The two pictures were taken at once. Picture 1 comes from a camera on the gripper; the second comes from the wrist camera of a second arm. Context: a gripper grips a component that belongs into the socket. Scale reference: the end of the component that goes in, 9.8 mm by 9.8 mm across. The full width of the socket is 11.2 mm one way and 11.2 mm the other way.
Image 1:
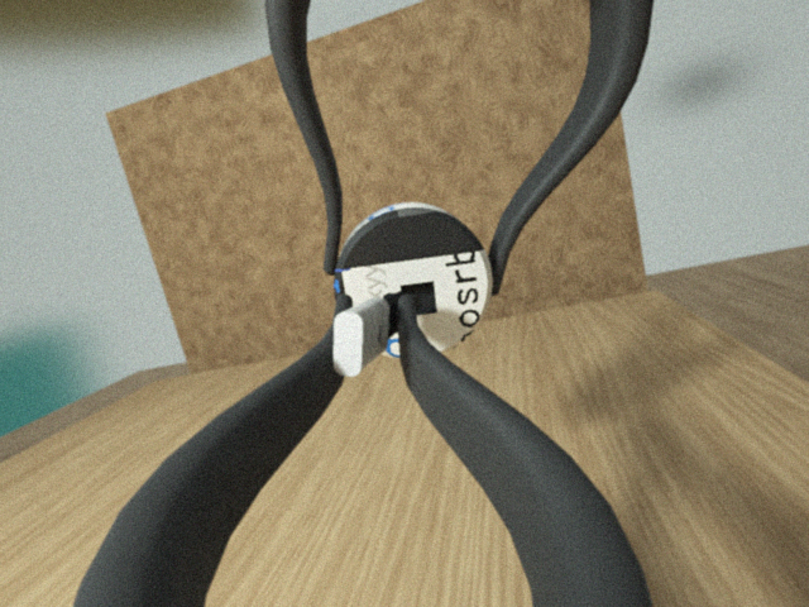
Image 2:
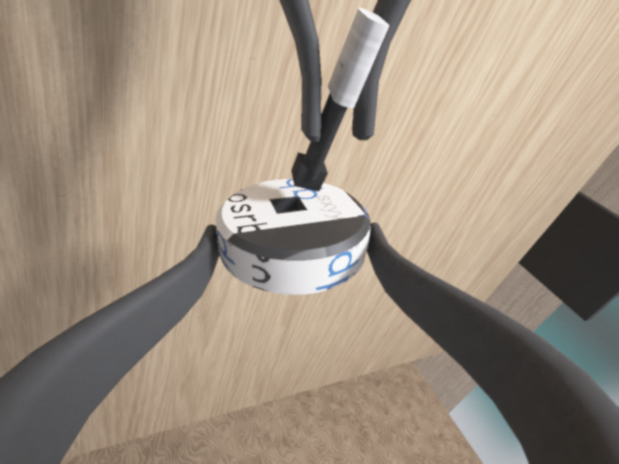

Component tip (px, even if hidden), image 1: [403, 307]
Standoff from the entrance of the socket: 9.0 mm
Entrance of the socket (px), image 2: [288, 204]
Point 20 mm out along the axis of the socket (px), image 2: [288, 153]
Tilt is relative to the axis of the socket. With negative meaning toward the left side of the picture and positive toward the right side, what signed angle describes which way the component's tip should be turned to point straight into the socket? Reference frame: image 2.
+17°
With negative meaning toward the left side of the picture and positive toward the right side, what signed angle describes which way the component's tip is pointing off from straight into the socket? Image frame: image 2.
-17°
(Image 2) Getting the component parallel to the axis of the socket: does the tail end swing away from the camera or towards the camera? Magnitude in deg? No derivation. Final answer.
Away, 7°
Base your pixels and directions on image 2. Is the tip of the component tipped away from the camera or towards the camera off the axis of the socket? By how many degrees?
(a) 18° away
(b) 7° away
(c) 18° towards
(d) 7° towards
b
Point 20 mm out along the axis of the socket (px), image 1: [424, 318]
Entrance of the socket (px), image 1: [418, 299]
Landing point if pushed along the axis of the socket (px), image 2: [303, 203]
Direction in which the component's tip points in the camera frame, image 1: [0.22, -0.14, 0.97]
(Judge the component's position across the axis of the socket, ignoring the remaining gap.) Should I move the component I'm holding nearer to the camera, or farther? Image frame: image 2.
I should move it nearer.
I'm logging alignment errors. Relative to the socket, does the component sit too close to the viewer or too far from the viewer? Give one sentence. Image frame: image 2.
It sits too far from the viewer.
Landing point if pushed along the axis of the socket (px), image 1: [401, 299]
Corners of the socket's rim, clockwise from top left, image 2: [269, 199], [298, 196], [307, 210], [277, 213]
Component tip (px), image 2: [304, 181]
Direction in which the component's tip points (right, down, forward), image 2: [-0.34, 0.72, 0.60]
